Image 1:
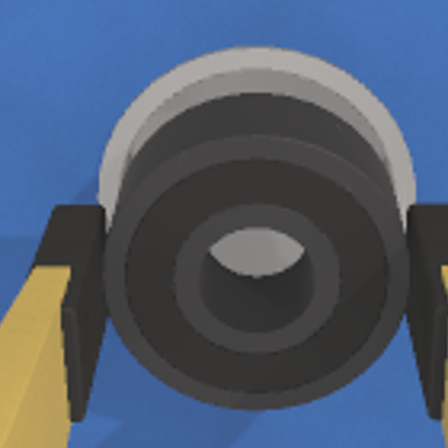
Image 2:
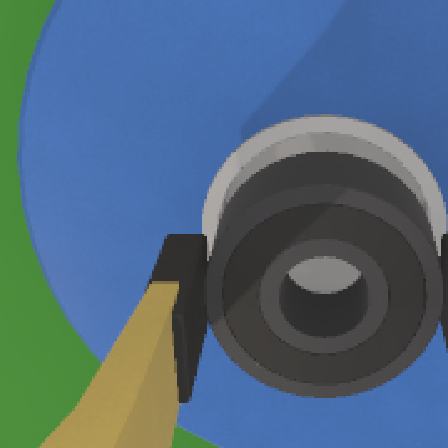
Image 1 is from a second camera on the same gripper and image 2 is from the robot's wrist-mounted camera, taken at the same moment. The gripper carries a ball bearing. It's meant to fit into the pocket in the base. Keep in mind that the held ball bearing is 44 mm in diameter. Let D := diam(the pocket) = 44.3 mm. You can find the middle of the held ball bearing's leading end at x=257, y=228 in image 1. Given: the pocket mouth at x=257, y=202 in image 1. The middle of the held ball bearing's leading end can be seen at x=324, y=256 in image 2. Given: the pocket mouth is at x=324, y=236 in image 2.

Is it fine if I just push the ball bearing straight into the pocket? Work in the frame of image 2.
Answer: Yes. It's lined up and straight, so push it straight in.
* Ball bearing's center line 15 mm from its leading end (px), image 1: x=257, y=272
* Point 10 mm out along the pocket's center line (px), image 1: x=257, y=228
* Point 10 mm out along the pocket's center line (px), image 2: x=324, y=256
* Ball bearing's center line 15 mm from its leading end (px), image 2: x=324, y=290
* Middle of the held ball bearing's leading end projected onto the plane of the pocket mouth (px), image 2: x=324, y=236
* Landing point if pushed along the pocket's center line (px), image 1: x=257, y=202
